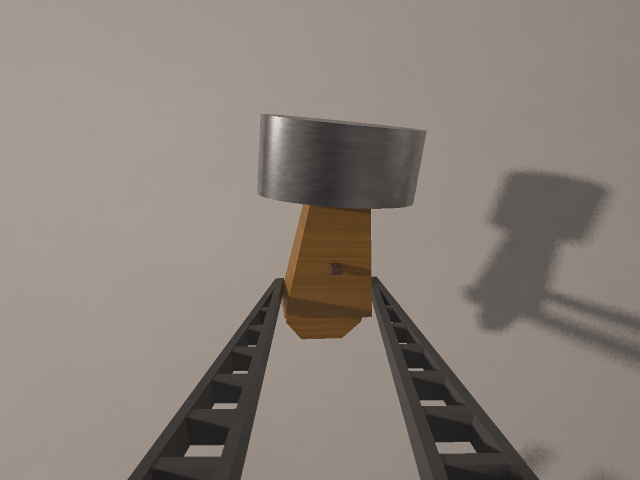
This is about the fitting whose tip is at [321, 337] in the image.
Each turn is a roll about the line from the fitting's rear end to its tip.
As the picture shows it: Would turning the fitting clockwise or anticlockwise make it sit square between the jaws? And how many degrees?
11° clockwise

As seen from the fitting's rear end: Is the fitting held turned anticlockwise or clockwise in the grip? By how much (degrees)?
11° anticlockwise

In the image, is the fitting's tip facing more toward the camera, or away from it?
away
